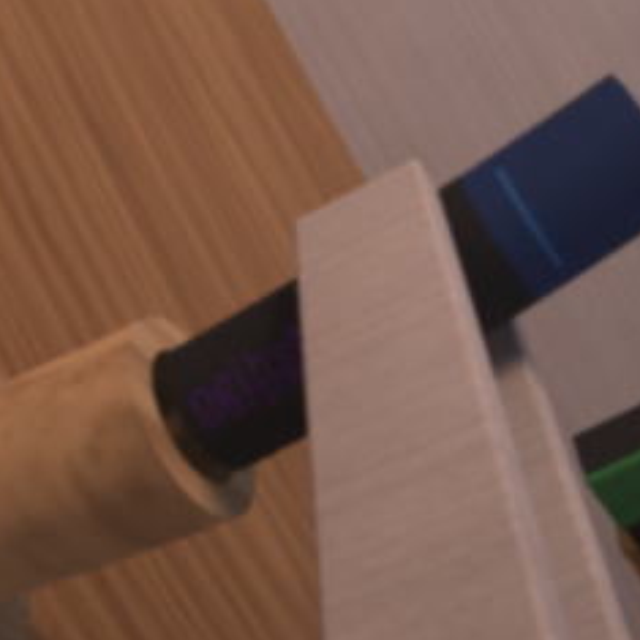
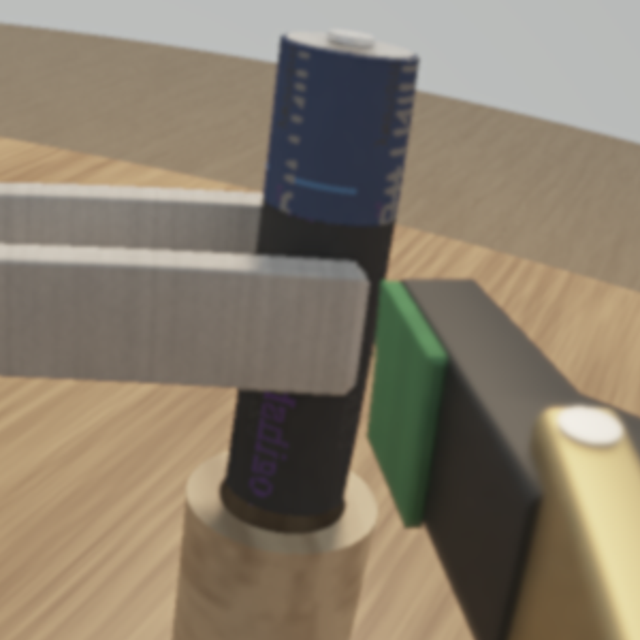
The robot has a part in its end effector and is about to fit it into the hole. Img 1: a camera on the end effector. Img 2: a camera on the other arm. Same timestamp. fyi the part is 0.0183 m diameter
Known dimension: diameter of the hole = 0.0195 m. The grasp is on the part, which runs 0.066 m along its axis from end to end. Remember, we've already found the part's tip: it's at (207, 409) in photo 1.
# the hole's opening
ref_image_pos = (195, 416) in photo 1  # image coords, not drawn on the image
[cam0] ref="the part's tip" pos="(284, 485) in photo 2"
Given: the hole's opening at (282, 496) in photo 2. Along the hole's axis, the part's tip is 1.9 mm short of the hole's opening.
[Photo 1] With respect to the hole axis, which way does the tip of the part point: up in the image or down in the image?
Down

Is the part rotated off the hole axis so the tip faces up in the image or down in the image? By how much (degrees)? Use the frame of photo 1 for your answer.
Down, 3.6°
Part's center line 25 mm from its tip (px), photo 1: (373, 316)
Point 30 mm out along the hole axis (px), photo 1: (402, 316)
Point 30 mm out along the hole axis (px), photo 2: (307, 312)
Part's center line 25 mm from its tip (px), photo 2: (311, 329)
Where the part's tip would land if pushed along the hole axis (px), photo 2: (283, 496)
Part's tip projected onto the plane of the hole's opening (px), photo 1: (194, 415)
